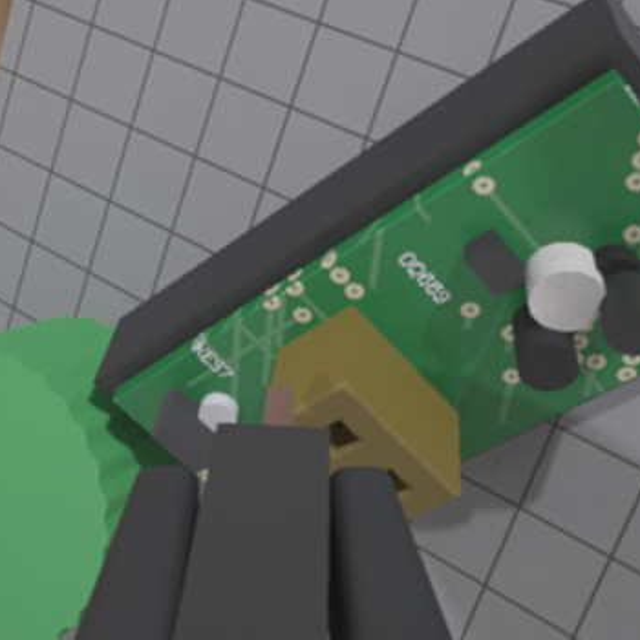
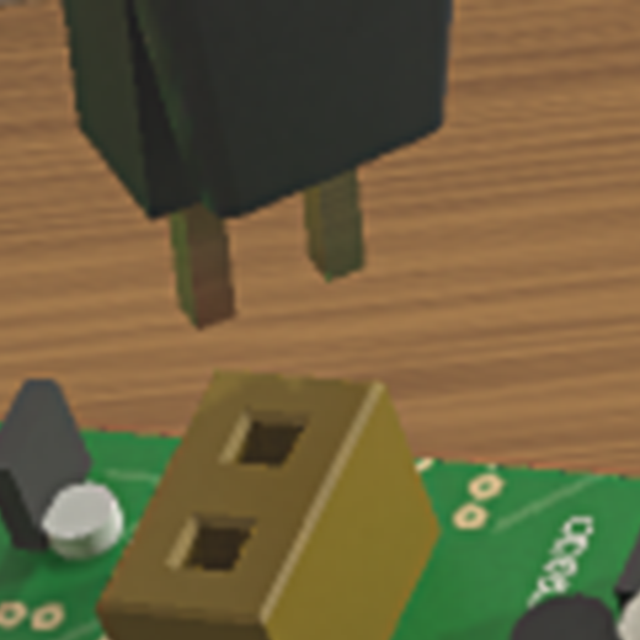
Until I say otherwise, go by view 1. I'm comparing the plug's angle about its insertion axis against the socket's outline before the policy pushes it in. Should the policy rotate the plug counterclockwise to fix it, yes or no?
Yes.
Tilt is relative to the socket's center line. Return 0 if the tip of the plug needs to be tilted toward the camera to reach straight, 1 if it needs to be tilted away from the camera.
0
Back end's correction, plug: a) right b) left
b
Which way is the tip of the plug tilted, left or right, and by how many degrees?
Left, 3 degrees
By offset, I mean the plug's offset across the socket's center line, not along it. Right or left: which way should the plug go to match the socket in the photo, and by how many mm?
Right, 8.2 mm
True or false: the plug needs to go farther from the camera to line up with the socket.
True
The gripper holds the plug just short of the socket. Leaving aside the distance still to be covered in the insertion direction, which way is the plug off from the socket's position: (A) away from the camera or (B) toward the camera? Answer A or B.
B
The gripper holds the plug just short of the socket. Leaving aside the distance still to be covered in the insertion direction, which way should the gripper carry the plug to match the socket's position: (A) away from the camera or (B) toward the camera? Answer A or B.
A
